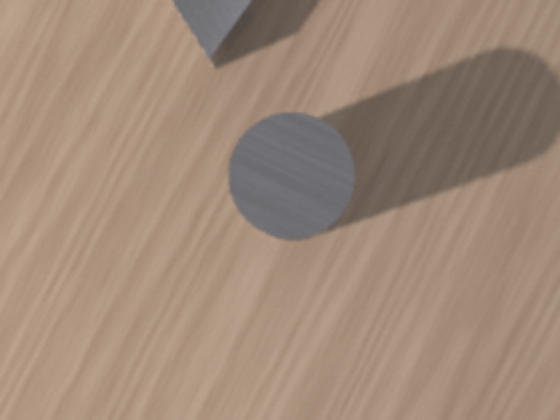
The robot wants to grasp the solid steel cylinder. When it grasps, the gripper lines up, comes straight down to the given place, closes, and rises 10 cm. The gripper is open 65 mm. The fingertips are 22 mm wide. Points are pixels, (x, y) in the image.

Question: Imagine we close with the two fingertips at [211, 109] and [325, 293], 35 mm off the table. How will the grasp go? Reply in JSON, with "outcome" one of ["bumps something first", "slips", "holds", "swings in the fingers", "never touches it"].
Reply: {"outcome": "holds"}
